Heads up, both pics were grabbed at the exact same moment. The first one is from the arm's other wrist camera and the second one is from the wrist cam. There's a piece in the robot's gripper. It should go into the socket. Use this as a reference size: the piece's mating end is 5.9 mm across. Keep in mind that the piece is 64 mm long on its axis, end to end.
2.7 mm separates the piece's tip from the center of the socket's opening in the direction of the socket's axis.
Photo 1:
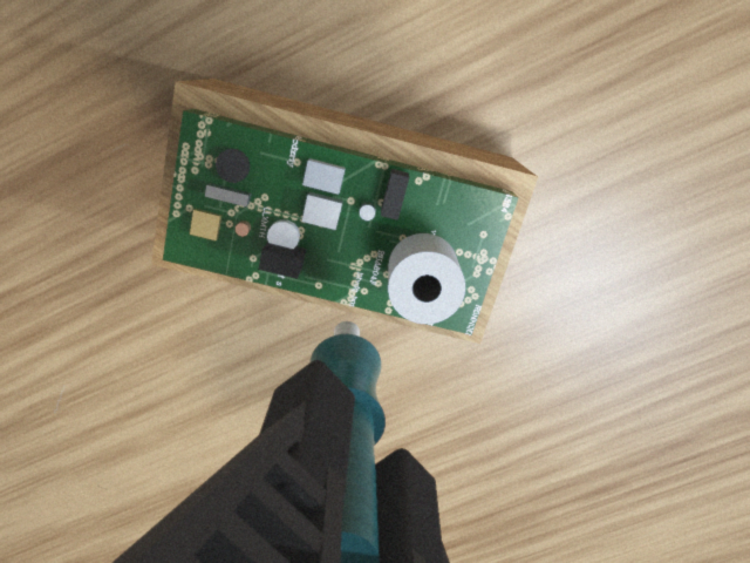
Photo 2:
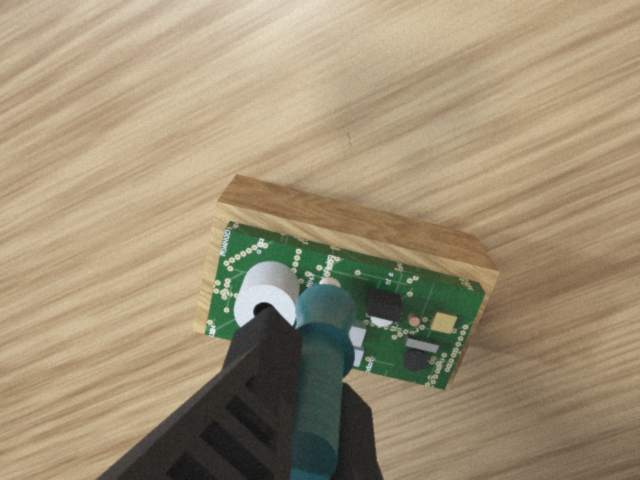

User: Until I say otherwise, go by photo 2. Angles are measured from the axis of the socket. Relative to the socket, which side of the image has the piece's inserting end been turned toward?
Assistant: Right

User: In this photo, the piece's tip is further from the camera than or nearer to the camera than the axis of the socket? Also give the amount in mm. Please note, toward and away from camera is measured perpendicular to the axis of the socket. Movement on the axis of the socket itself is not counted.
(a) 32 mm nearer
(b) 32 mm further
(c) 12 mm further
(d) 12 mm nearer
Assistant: d

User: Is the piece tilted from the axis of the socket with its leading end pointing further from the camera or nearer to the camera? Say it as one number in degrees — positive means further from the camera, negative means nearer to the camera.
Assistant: 3

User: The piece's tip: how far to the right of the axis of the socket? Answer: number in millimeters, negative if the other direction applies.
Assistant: 16

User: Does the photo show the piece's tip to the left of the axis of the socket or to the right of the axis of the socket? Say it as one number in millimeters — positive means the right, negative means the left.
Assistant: 16

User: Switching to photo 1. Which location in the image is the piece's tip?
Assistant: (346, 332)

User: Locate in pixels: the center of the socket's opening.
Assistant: (426, 288)

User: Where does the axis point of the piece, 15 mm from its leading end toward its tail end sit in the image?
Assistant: (345, 366)

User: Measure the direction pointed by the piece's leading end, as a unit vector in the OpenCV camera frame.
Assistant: [-0.03, -0.39, 0.92]

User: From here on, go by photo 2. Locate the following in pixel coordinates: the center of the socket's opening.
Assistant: (264, 312)

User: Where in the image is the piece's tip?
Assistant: (329, 287)

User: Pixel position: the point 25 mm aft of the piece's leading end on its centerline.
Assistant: (322, 333)

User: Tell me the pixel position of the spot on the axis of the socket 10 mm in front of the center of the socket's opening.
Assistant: (259, 331)

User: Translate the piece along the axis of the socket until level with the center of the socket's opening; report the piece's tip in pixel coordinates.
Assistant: (329, 282)

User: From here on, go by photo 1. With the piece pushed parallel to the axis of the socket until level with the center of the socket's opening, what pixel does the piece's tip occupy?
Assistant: (347, 327)

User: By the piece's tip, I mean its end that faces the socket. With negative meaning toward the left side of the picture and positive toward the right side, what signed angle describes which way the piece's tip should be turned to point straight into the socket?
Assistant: +3°

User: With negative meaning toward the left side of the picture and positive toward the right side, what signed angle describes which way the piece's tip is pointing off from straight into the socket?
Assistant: -3°

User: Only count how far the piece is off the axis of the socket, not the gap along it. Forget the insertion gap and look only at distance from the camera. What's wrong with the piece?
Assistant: Too far from the camera.

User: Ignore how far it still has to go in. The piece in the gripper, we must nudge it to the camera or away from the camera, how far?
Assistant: To the camera, 10 mm.

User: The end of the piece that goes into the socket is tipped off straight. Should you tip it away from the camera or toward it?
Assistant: away

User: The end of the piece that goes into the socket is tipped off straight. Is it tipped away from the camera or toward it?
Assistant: toward
